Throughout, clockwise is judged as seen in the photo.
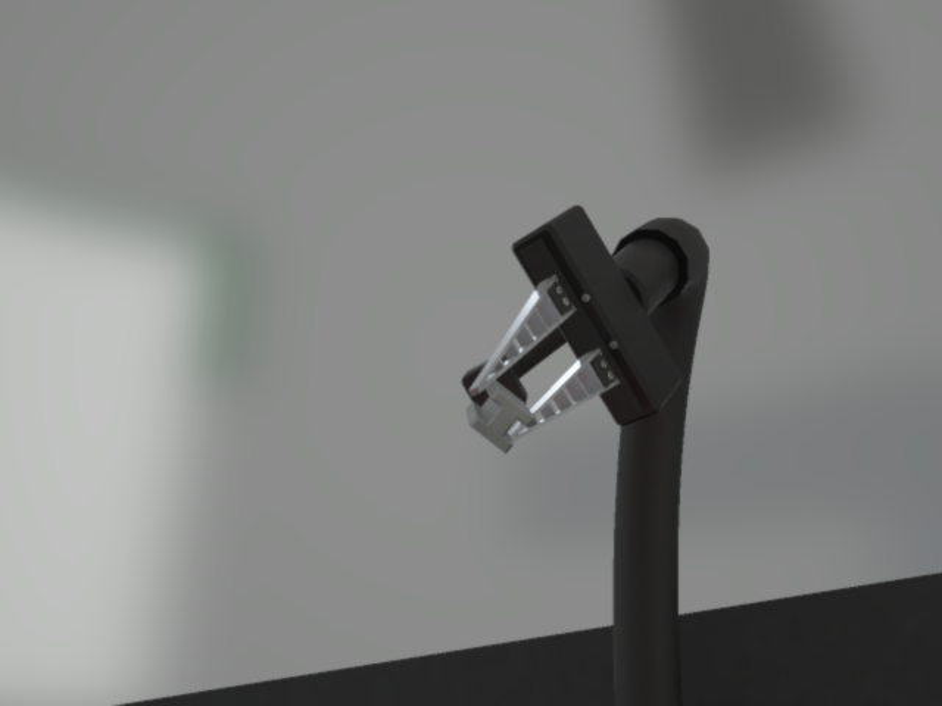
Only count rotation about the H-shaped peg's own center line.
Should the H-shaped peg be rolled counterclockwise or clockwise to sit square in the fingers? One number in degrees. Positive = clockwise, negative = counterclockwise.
20

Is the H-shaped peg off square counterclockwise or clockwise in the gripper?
Counterclockwise

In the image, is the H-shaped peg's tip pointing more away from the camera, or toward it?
Toward
